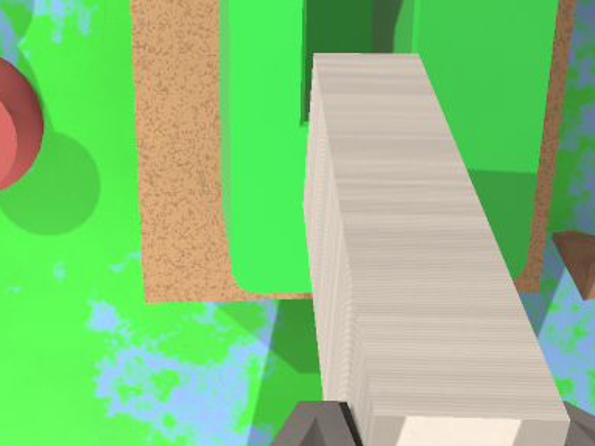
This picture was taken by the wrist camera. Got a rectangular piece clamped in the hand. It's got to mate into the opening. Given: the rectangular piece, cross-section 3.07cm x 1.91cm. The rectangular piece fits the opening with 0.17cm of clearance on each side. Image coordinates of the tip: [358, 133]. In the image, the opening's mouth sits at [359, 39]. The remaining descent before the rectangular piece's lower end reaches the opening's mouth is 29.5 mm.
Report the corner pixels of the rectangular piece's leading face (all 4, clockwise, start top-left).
[313, 52], [418, 54], [399, 207], [303, 205]
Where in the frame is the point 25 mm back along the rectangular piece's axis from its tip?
[371, 189]
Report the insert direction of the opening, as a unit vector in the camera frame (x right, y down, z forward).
[-0.01, -0.44, 0.90]
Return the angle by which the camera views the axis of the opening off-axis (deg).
13
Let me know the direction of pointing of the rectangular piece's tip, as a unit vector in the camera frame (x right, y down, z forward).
[0.05, -0.57, 0.82]
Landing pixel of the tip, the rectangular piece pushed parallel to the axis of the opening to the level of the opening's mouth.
[336, 101]
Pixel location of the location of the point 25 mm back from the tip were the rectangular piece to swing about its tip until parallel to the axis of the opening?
[381, 167]
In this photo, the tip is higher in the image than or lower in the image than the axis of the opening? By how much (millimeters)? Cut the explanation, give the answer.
13 mm lower
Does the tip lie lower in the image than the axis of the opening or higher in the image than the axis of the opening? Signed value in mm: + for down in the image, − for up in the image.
+13
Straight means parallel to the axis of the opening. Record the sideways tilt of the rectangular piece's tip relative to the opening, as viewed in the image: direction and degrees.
Right, 3°
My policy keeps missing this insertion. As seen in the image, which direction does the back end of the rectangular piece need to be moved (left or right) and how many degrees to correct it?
Right, 3 degrees
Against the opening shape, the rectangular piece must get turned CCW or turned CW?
CCW
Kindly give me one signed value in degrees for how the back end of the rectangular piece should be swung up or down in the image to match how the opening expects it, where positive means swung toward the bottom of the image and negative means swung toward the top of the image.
-9°
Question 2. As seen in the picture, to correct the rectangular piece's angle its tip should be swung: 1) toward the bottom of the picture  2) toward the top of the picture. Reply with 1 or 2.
1
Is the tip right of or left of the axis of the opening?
left
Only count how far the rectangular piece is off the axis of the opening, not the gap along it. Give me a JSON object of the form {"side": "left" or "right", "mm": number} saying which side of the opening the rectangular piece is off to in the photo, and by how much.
{"side": "left", "mm": 4}
